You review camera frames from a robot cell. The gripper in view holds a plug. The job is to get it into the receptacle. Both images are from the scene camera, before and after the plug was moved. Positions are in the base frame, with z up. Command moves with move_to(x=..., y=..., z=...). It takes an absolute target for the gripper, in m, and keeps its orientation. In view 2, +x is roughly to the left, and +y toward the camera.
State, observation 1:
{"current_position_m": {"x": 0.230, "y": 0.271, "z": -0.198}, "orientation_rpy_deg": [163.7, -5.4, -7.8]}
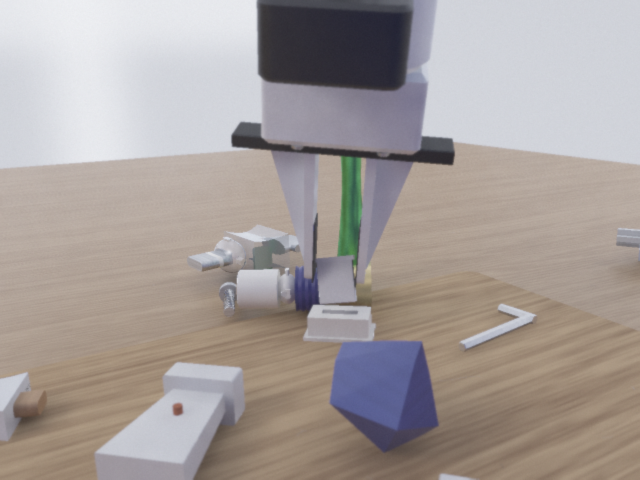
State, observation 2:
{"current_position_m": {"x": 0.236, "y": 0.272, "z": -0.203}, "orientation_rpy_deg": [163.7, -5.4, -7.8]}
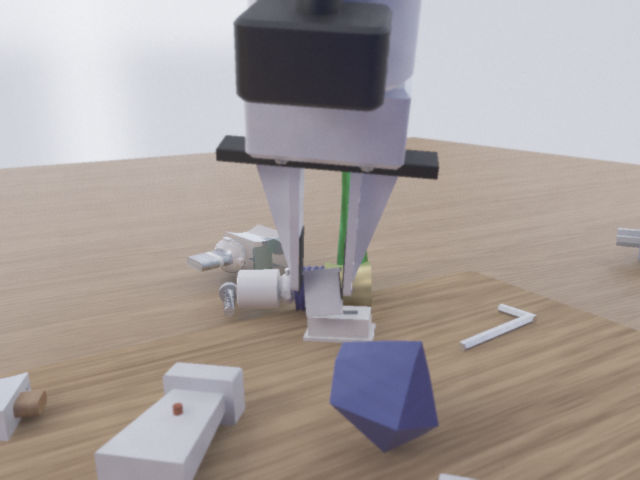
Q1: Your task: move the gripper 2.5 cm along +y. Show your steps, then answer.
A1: Now at {"x": 0.236, "y": 0.272, "z": -0.203}
Move by {"x": 0.000, "y": 0.025, "z": 0.000}
x: 0.236 + 0.000 = 0.236
y: 0.272 + 0.025 = 0.297
z: -0.203 + 0.000 = -0.203
Answer: move_to(x=0.236, y=0.297, z=-0.203)
